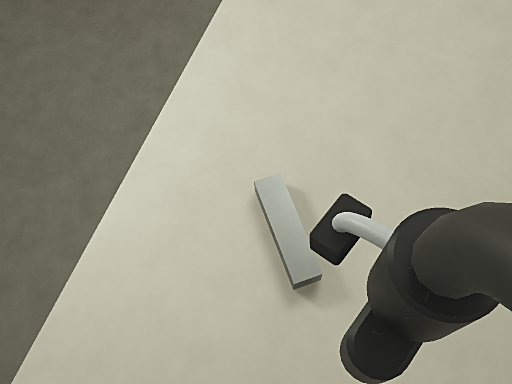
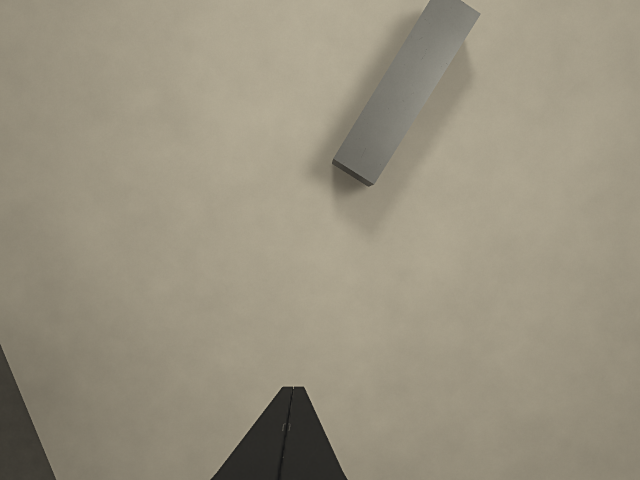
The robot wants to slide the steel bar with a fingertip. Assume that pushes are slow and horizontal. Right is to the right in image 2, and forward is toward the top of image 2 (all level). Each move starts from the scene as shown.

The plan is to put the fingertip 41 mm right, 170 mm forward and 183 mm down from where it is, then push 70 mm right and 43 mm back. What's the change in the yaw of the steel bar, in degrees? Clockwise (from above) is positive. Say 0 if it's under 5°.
-48

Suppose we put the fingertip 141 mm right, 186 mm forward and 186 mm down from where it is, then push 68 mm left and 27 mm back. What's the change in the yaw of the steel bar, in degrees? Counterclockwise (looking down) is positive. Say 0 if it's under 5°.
15

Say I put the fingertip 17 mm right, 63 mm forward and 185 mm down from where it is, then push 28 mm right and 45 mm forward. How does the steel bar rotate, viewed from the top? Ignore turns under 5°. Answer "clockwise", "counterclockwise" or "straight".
straight
